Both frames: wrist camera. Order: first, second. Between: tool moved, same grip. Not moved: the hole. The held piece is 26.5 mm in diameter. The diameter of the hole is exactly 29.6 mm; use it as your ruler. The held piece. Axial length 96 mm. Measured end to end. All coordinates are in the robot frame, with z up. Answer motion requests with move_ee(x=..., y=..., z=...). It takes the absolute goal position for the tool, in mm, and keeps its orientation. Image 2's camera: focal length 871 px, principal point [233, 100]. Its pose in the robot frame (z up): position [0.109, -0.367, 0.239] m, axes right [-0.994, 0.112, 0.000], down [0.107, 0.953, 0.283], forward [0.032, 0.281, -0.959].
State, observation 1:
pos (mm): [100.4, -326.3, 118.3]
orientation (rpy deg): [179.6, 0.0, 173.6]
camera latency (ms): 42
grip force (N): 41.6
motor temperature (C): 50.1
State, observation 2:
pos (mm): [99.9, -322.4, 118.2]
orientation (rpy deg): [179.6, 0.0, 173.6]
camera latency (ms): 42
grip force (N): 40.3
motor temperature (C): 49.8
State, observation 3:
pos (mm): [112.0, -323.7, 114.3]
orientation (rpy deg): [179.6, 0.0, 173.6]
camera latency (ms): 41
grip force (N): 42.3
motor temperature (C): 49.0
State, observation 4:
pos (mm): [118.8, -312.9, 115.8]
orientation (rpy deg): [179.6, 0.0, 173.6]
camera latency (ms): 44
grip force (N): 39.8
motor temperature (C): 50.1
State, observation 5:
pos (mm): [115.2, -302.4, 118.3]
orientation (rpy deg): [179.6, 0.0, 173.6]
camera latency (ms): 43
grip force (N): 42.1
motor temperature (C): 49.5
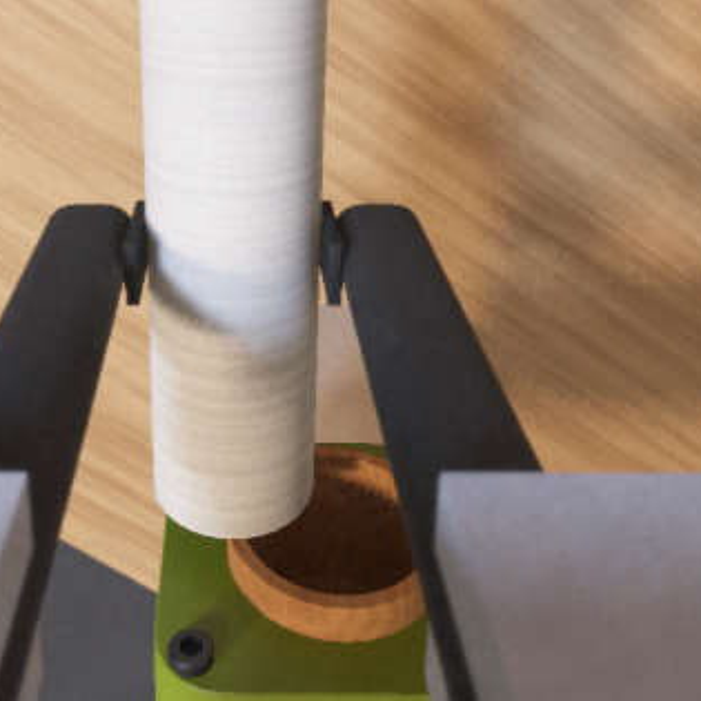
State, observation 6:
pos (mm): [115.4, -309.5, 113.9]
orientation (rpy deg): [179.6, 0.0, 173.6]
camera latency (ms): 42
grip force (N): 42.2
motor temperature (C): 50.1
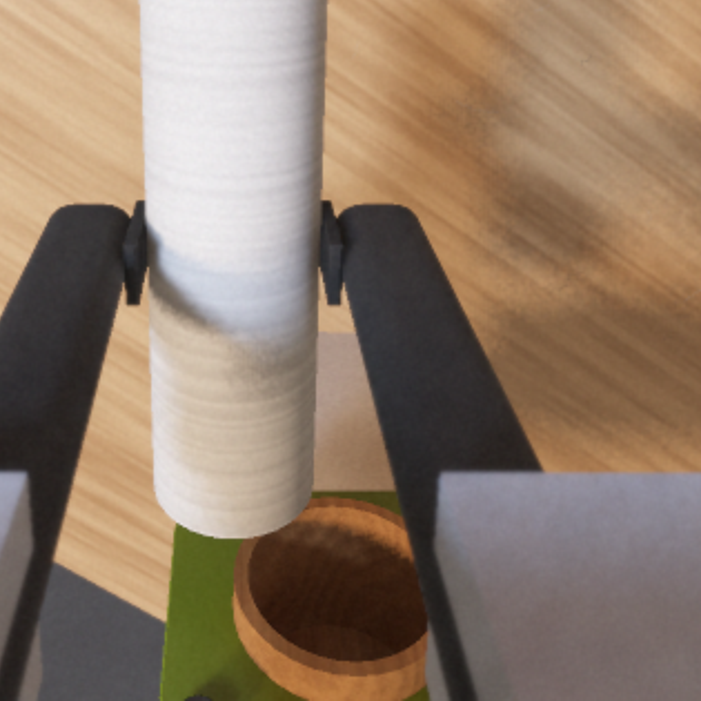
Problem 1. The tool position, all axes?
[115.4, -309.5, 113.9]
